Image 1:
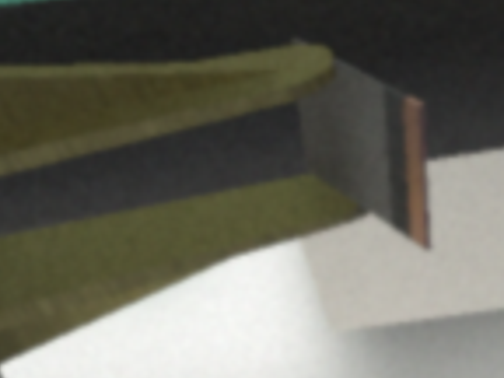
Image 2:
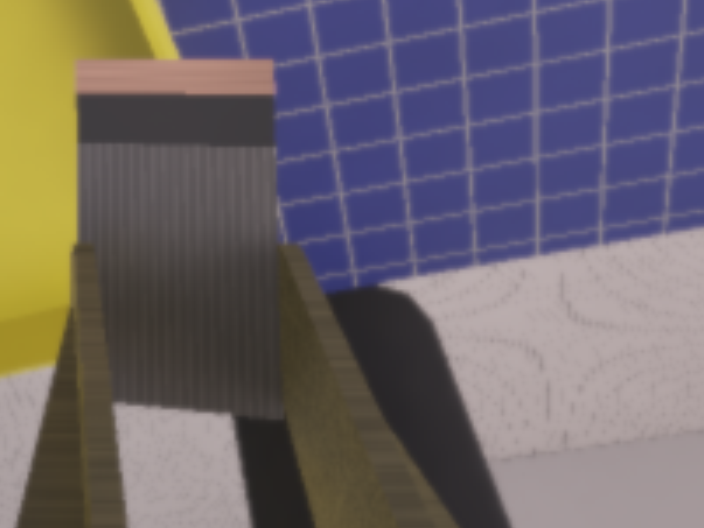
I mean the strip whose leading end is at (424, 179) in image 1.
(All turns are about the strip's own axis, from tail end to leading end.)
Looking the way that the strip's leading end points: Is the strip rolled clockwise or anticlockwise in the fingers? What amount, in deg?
anticlockwise, 17 deg

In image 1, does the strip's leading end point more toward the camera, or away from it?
toward

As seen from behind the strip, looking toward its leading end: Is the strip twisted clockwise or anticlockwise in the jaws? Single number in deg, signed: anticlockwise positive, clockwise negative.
+17

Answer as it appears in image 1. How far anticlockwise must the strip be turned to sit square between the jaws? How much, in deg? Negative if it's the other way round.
+17
